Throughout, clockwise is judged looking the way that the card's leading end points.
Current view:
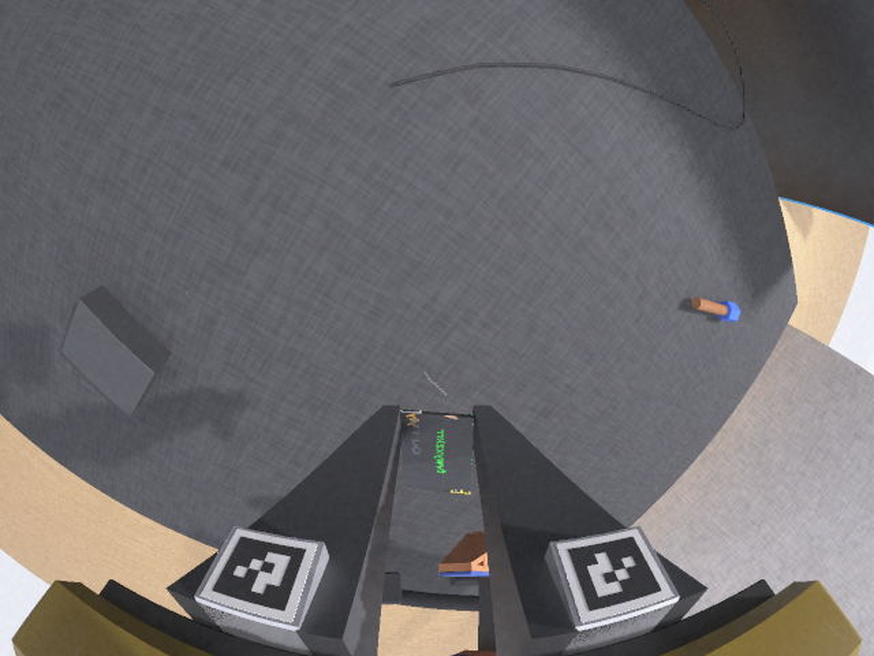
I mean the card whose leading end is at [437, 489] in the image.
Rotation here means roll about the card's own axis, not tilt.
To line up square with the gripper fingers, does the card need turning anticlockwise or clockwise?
anticlockwise

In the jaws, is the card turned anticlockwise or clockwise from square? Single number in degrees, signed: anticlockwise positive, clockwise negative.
-10

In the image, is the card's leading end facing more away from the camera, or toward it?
away
